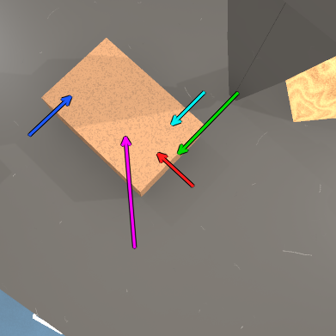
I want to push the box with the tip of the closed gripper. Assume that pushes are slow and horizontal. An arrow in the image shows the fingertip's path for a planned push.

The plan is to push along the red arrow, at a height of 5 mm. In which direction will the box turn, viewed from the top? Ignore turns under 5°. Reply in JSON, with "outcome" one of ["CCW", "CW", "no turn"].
{"outcome": "no turn"}
